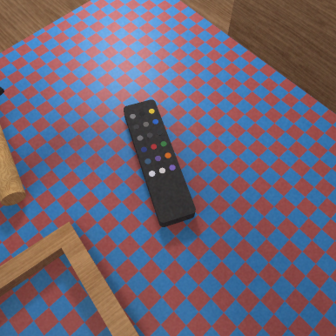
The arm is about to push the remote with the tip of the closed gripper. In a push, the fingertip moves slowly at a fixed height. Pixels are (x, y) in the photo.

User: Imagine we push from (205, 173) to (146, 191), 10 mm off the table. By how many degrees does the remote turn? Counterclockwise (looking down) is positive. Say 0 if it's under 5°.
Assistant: -32
